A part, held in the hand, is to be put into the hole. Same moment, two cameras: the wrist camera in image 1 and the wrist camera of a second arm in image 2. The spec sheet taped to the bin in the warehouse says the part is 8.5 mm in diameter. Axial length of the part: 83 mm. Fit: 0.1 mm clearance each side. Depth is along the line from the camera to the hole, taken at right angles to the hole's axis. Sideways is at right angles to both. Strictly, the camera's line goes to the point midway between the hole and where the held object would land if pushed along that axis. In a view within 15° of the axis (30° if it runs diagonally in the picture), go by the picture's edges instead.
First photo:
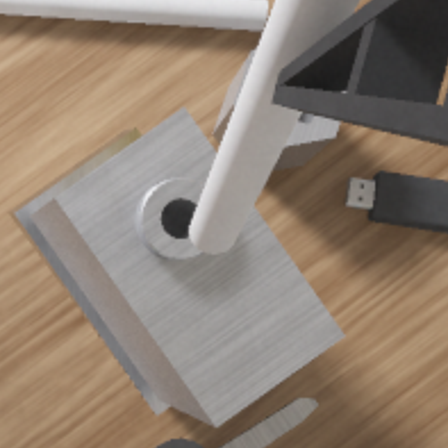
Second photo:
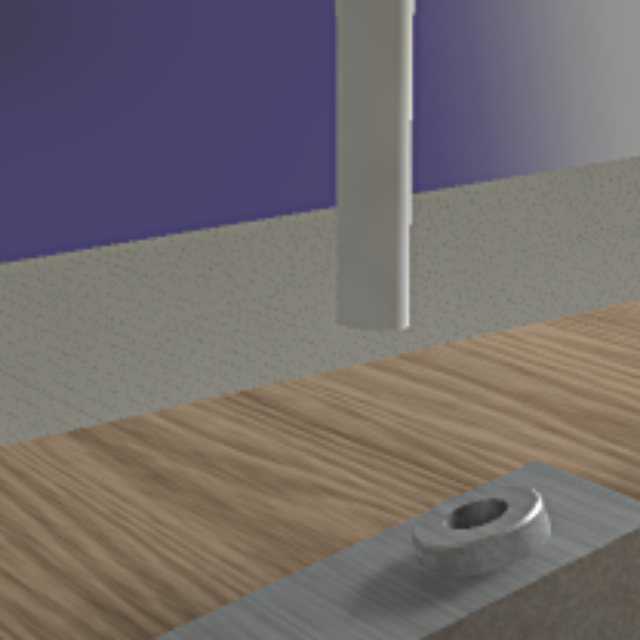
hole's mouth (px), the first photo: (181, 218)
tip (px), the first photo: (212, 232)
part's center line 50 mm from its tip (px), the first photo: (274, 93)
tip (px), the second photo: (372, 323)
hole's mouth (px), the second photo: (476, 514)
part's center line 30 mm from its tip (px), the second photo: (374, 73)
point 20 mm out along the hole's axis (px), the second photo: (426, 374)
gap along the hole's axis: 27.4 mm
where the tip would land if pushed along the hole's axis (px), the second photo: (443, 516)
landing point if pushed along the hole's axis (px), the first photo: (174, 240)

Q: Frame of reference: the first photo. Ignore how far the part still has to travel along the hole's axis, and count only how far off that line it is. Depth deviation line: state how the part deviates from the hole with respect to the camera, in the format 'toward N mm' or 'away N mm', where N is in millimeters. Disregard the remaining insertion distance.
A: toward 2.5 mm

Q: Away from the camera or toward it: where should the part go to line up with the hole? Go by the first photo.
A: Away from it

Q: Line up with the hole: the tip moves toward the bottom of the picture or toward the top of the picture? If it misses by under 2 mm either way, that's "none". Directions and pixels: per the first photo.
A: up

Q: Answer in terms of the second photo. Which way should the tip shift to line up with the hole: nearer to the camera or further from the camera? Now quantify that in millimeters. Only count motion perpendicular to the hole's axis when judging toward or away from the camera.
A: nearer, 2.5 mm

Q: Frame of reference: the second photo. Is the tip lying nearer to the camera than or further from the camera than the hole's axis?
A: further
